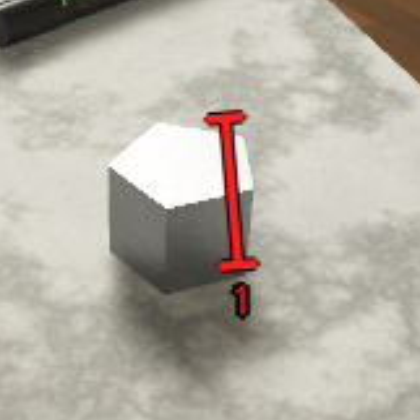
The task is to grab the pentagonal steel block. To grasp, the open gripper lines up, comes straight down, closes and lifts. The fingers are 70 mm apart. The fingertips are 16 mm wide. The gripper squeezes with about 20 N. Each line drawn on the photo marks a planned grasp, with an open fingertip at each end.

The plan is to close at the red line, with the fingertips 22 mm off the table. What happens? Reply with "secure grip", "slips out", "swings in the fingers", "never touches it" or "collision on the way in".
secure grip
